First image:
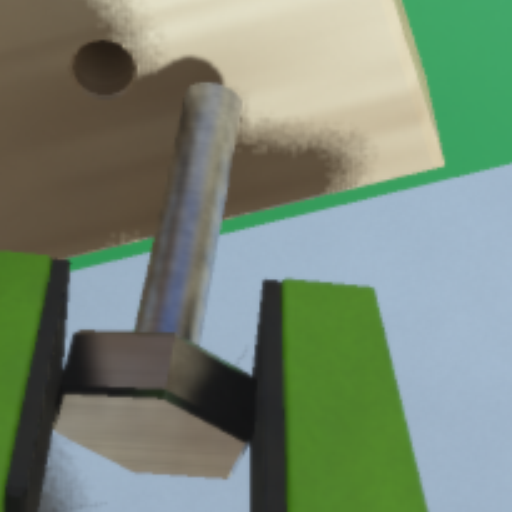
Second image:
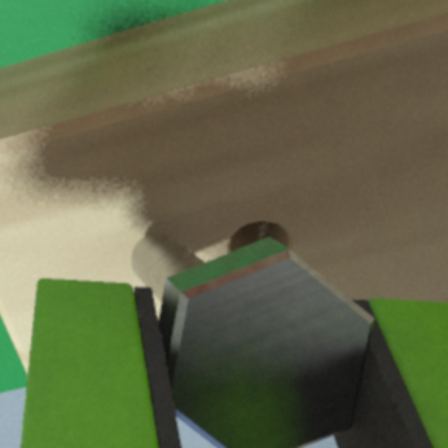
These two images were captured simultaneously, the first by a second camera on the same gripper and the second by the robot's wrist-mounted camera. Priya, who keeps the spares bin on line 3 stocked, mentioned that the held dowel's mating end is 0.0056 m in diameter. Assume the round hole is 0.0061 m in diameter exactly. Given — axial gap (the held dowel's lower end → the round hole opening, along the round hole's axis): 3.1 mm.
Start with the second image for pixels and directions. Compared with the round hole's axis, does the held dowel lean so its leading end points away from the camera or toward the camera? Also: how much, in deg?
away, 21 degrees

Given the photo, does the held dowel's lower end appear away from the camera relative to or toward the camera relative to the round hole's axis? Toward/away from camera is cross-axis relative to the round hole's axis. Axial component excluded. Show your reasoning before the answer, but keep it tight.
The second image: leading end at (157, 258), round hole at (259, 246)
The first image: leading end at (213, 99), round hole at (103, 69)
Let g be the gap along the axis, d the offset away from the second image's camera, and s the offset to the right in the second image
s ≈ -10.3 mm
In the second image it looks -1.4 mm out along the axis: 0.65 g + 0.76 d + 0.05 s = -1.4
In the first image it looks 0.8 mm out along the axis: 0.56 g - 0.74 d + 0.37 s = 0.8
Solving: g = 3.1 mm, d = -3.9 mm
Final answer: toward

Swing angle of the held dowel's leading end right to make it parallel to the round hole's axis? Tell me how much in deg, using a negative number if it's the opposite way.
14

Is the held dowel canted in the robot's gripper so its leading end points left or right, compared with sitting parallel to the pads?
left
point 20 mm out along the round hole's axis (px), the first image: (75, 211)
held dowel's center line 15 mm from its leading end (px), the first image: (183, 254)
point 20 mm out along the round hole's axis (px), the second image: (307, 388)
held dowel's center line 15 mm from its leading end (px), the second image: (206, 304)
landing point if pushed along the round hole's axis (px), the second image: (154, 240)
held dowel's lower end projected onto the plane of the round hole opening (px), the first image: (214, 80)
